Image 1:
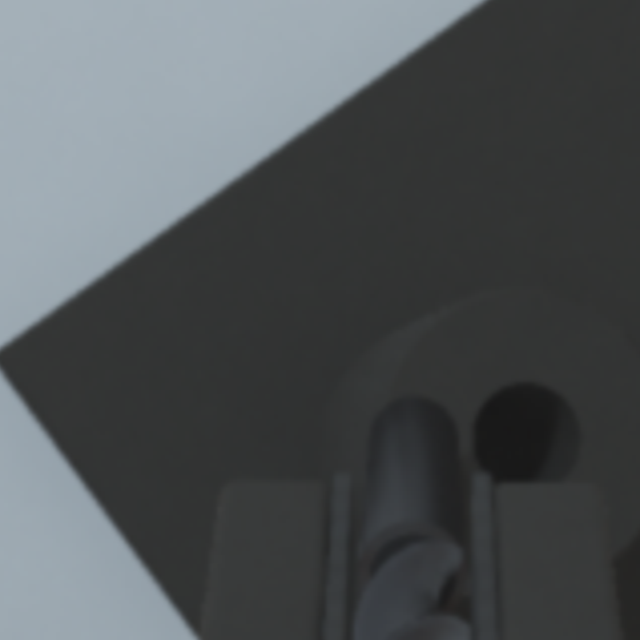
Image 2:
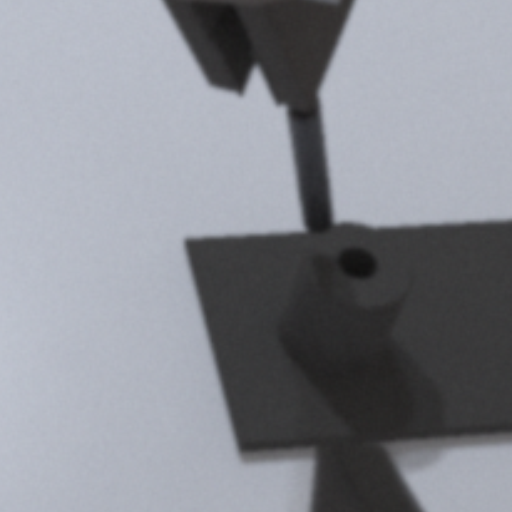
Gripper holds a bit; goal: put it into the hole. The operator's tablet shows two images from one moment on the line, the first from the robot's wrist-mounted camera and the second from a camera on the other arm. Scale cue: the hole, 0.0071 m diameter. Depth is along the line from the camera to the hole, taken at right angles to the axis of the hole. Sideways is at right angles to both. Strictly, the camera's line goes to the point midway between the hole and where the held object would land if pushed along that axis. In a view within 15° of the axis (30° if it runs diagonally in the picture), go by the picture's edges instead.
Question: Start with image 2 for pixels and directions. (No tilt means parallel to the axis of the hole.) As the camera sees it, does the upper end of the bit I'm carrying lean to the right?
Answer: No

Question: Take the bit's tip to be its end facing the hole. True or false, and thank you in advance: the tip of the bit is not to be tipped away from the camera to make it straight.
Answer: True

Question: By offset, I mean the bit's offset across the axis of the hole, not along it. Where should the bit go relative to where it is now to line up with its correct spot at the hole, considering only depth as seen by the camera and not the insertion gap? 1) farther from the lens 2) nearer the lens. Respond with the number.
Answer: 2

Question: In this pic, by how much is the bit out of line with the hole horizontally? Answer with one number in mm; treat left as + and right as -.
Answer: +8.5 mm
